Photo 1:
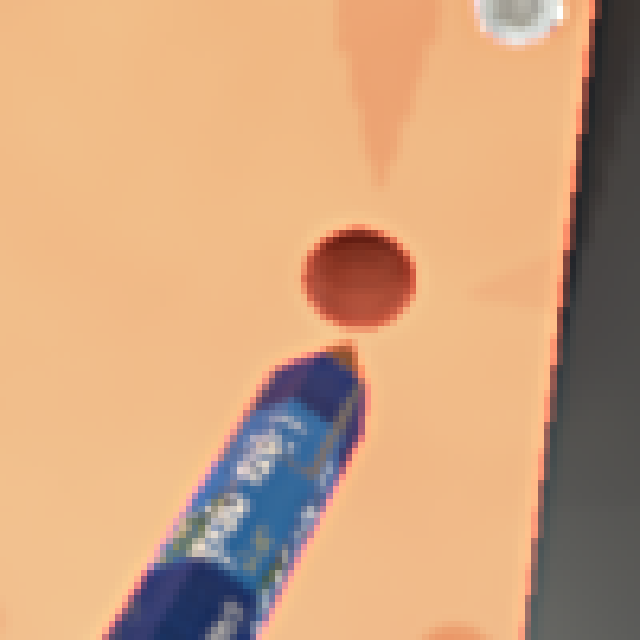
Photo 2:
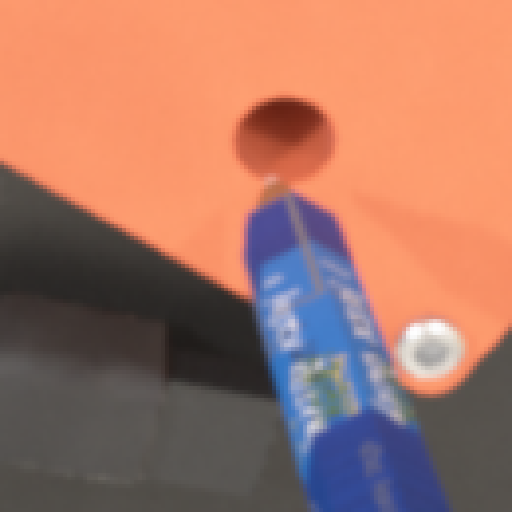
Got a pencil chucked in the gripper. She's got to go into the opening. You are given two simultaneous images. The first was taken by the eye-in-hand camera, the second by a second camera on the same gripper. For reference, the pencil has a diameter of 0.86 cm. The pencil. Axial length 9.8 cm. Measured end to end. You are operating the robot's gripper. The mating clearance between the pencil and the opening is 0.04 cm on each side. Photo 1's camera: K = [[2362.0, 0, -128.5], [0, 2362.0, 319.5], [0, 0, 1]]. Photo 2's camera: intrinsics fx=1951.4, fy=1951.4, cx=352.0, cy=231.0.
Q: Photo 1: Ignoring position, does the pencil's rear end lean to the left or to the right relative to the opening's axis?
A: Left
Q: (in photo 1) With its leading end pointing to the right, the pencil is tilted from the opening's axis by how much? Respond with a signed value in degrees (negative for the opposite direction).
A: 9
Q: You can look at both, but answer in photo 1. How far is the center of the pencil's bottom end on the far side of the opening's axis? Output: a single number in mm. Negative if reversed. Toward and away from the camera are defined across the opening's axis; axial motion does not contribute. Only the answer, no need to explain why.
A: 1.9
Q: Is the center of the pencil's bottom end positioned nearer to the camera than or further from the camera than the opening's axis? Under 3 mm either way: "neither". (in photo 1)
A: neither
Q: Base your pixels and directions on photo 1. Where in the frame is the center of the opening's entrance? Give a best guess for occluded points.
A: [358, 279]
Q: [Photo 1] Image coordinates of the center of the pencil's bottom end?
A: [349, 345]
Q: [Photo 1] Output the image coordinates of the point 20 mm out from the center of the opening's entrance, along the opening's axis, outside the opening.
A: [340, 388]
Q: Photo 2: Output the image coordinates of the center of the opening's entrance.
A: [284, 141]
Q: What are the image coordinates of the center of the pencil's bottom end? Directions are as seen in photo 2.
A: [270, 181]
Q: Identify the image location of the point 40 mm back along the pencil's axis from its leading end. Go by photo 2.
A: [353, 431]
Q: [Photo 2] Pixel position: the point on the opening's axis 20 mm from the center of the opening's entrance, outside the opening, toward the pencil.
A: [294, 266]
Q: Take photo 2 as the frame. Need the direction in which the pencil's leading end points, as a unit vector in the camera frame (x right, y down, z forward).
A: [-0.18, -0.45, 0.87]
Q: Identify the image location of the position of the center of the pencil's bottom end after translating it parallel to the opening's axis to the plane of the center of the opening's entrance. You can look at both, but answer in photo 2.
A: [267, 131]
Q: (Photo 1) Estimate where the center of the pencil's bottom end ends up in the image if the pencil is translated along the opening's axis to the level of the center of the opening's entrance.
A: [357, 300]
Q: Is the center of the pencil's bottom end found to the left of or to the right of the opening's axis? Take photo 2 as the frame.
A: Left
